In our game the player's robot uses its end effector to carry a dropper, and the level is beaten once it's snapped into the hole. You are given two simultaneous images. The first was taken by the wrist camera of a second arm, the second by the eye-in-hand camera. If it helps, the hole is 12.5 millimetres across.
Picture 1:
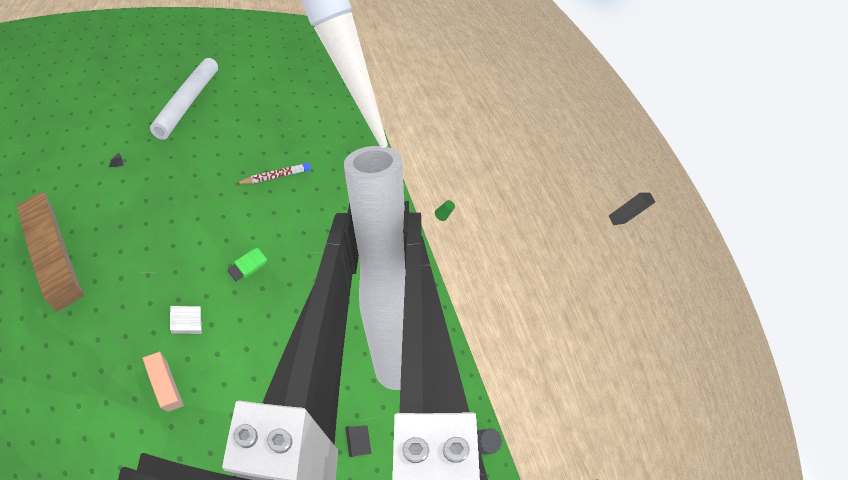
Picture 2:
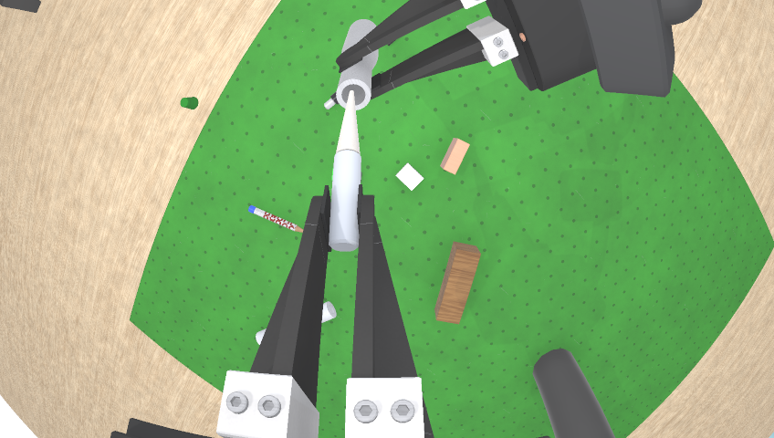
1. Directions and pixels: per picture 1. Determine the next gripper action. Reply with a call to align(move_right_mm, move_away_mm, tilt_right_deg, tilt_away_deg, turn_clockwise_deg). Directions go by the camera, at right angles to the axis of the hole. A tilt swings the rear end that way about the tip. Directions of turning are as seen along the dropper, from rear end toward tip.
align(-3.8, 2.7, 17, -14, 0)
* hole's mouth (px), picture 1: (372, 161)
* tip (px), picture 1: (384, 146)
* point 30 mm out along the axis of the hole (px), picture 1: (364, 70)
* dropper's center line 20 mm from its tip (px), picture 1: (358, 84)
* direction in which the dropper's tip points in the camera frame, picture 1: [0.32, 0.79, 0.53]
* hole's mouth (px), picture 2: (353, 95)
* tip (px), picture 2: (351, 91)
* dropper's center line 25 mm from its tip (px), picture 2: (349, 129)
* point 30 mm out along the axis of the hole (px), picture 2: (349, 120)
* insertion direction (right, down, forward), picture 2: [-0.02, -0.68, 0.73]
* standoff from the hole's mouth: 7 mm
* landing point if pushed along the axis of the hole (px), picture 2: (352, 86)
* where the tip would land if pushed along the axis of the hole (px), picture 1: (385, 164)
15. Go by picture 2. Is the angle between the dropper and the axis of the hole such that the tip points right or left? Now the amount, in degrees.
3.7° left
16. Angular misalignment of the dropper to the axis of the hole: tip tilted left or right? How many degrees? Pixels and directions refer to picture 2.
3.7° left
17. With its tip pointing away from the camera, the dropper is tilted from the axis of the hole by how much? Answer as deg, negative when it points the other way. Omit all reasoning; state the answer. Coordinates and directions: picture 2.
-21.7
